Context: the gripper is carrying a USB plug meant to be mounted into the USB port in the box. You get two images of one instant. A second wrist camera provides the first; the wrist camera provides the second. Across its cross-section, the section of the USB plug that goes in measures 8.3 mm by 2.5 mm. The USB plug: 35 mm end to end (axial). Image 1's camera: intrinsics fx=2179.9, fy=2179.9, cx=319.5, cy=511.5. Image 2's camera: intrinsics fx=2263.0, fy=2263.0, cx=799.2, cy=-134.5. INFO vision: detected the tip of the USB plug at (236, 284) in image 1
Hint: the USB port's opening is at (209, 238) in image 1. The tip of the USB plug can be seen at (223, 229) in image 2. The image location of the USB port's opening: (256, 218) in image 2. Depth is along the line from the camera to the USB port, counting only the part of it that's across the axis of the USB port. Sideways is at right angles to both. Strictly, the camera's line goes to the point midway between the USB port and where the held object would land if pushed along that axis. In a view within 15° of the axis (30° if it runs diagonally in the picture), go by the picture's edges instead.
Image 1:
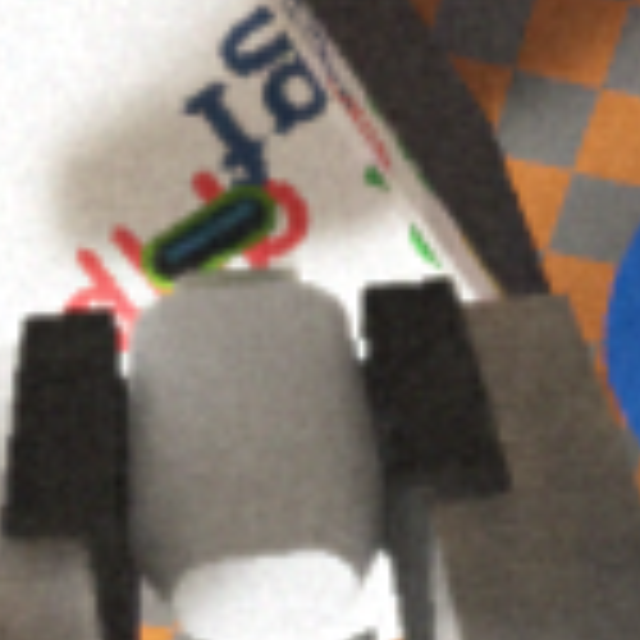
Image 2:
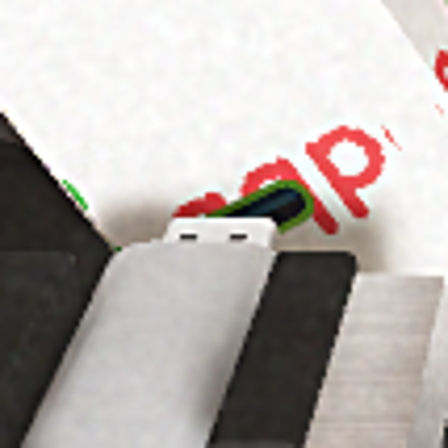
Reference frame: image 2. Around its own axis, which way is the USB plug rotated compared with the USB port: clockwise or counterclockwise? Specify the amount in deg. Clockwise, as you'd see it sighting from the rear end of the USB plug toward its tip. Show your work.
Across its tip, its midline runs from (169, 229) to (277, 229)
Matched to the USB port, that would run from (179, 251) to (268, 206)
So it's rolled about 29° clockwise
=> 29° clockwise
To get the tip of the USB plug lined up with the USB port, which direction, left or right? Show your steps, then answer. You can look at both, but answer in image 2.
Tip at (223, 229), USB port at (256, 218)
Gap along the axis ≈ 3.9 mm
Pushed straight in, it lands at (235, 201)
Its miss has a component of 25.6 px left
Scale that way ≈ 13.09 px/mm
Offset = 25.6 / 13.09 = 2.0 mm
=> Right
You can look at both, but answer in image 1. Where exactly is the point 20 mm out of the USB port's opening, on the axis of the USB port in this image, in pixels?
(220, 390)
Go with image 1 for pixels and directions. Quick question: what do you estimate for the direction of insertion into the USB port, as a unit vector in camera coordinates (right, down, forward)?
[-0.07, -0.54, 0.84]
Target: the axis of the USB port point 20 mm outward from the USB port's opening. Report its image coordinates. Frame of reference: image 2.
(195, 374)
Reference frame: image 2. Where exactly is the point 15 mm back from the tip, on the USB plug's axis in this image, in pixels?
(175, 346)
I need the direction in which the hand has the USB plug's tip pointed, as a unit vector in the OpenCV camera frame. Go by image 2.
[-0.01, -0.40, 0.92]
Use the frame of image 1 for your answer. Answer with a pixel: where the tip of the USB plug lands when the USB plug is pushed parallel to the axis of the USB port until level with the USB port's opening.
(233, 257)
